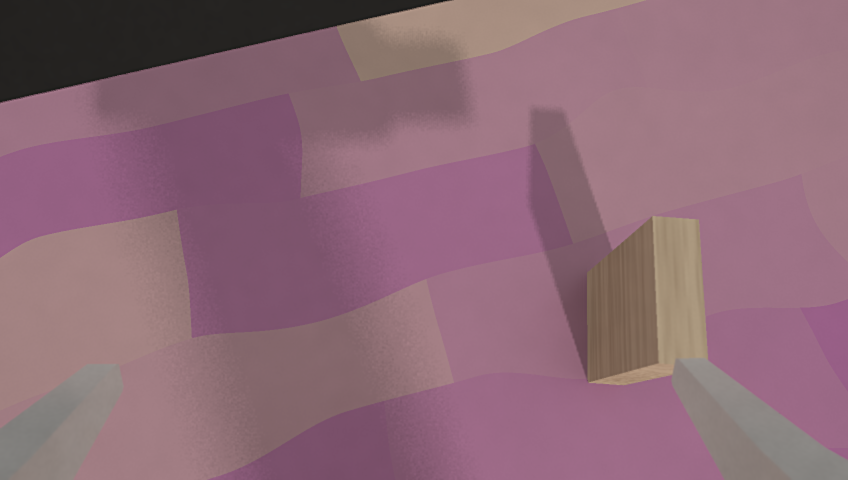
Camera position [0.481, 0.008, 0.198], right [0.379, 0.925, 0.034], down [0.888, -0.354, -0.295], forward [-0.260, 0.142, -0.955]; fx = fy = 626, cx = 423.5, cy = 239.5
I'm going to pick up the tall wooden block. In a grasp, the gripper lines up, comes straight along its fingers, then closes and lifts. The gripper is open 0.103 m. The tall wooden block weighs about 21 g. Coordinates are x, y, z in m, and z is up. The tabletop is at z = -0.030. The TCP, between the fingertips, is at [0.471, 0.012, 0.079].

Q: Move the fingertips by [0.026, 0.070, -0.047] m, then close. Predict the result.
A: The fingers miss it, and close on air.

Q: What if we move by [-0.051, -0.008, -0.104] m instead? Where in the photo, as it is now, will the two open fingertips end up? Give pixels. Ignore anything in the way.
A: [185, 277] and [469, 275]

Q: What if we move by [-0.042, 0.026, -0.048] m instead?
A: [247, 212] and [611, 211]
